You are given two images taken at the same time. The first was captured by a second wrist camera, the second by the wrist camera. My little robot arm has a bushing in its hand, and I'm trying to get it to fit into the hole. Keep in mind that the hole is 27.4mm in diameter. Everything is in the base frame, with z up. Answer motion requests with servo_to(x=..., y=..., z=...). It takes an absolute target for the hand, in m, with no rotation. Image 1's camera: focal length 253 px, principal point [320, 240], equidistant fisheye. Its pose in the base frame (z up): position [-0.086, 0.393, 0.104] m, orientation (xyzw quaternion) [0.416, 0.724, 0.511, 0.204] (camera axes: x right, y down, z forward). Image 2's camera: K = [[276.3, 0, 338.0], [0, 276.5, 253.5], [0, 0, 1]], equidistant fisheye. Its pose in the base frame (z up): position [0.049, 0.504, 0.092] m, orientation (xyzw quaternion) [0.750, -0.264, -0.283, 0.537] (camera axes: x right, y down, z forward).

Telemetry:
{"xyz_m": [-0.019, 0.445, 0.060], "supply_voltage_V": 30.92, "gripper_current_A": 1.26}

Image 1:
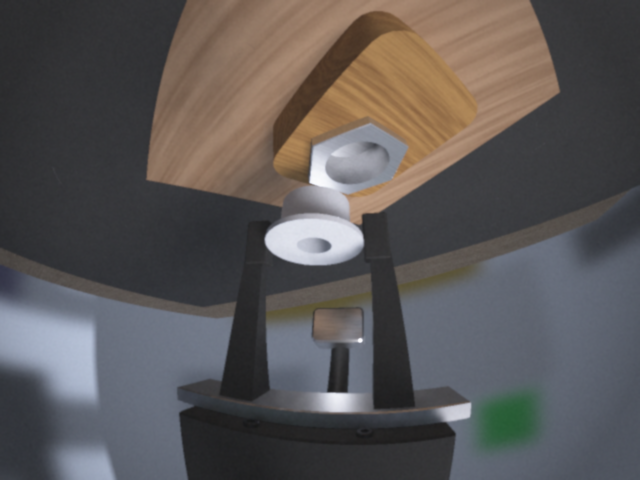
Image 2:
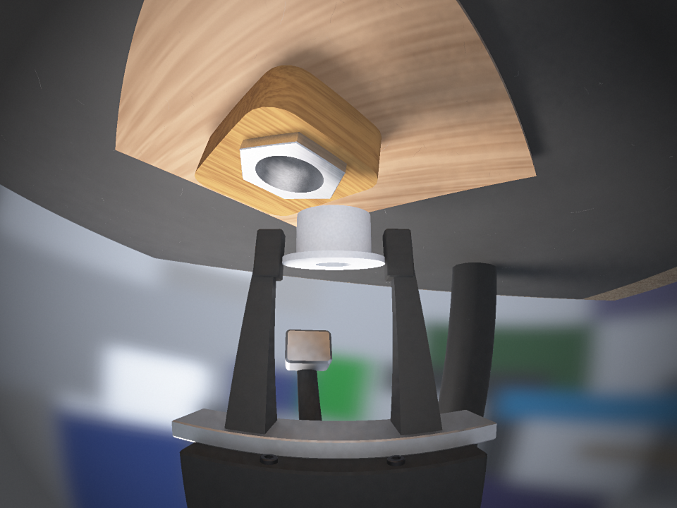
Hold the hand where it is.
servo_to(x=-0.019, y=0.445, z=0.060)
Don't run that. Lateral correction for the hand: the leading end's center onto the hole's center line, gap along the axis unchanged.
servo_to(x=-0.034, y=0.458, z=0.060)
